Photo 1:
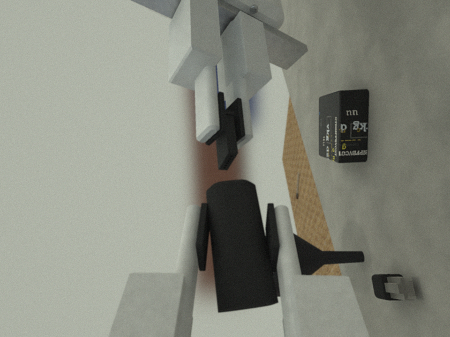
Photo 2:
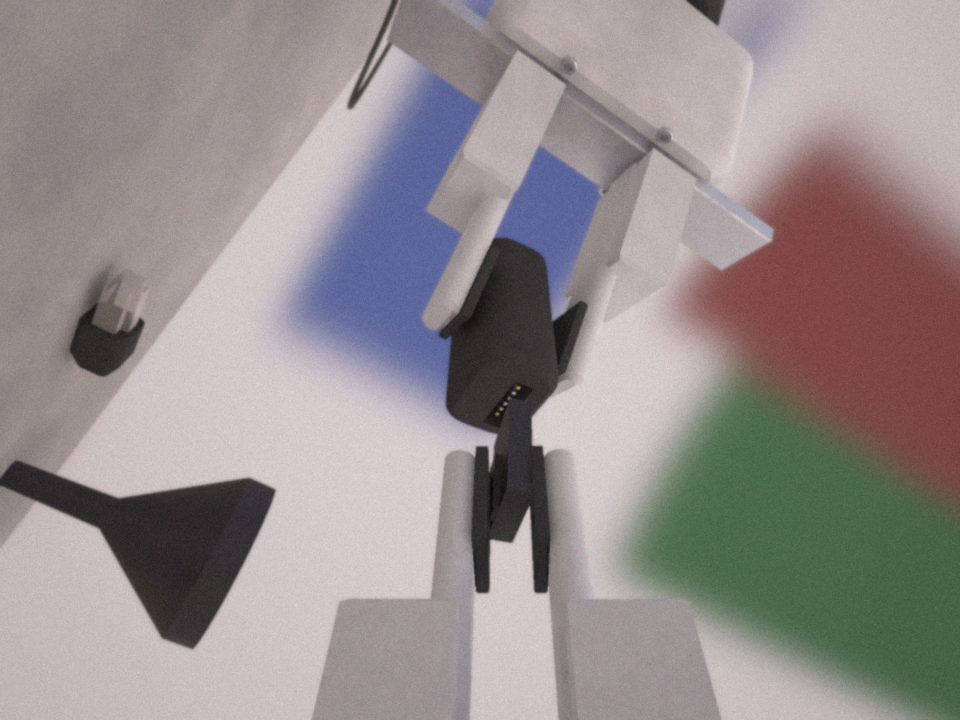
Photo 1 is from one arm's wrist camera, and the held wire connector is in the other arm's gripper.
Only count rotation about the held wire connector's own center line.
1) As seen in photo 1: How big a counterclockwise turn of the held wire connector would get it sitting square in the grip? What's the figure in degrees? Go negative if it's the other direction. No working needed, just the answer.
-14
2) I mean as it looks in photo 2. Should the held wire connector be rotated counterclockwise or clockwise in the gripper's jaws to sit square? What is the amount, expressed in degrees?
14 degrees counterclockwise
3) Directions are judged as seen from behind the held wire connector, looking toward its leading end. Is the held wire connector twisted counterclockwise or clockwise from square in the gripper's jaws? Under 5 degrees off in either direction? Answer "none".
Clockwise
